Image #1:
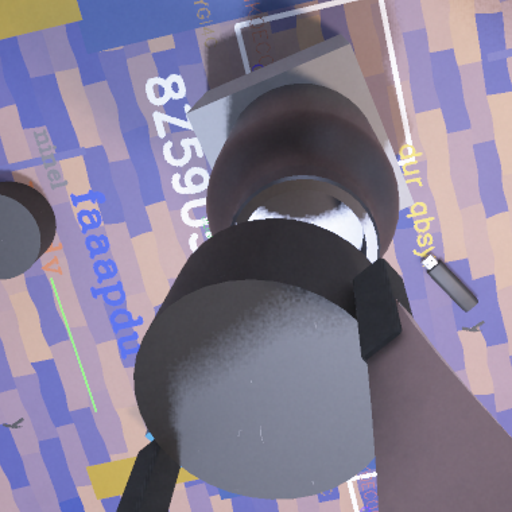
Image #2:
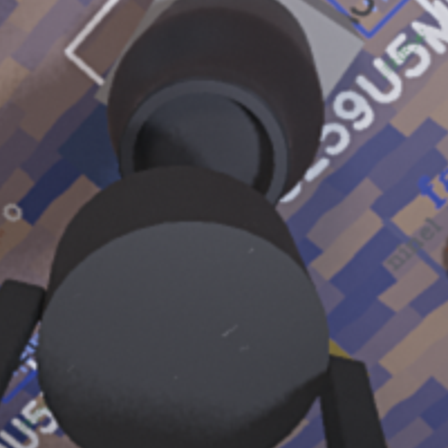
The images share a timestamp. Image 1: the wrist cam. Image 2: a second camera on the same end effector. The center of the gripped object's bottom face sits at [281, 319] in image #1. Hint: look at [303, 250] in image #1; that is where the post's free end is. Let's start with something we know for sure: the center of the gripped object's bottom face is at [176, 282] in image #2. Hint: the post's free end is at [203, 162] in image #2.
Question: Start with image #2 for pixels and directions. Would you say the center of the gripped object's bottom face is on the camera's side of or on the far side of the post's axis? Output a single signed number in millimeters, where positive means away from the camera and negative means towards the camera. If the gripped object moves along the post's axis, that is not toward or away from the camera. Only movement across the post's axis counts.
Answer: 7.0
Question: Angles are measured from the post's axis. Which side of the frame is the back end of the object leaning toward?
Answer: Right
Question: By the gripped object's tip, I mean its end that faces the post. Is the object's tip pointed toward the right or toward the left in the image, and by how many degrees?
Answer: Toward the left, 9°
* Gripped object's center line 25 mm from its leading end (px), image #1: [264, 386]
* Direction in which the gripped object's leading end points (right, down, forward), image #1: [0.11, -0.37, 0.92]
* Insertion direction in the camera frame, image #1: [0.00, -0.26, 0.97]
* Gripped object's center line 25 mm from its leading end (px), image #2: [184, 348]
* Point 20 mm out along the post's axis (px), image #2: [197, 186]
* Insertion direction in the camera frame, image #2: [0.05, -0.27, 0.96]
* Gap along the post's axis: 60.0 mm
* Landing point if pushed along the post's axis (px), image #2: [200, 186]
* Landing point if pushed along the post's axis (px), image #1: [286, 236]
